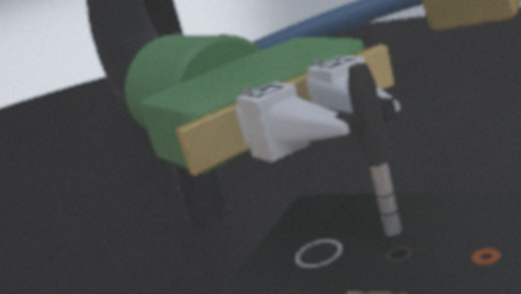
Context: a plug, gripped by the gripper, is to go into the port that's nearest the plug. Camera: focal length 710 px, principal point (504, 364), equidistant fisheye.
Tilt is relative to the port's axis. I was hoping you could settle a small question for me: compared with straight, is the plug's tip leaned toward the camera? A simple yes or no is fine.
Yes
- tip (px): (393, 233)
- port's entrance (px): (398, 254)
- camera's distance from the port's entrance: 27.4 cm
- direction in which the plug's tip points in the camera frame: [0.11, 0.77, 0.63]
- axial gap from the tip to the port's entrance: 0.96 cm
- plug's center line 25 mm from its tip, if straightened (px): (380, 174)
